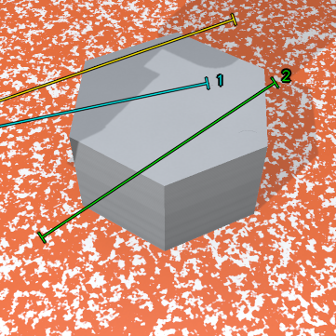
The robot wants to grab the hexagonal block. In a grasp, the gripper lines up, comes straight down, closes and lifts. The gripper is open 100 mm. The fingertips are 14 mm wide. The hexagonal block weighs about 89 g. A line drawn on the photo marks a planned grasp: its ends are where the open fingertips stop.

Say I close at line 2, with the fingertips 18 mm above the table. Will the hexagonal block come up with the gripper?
Yes.
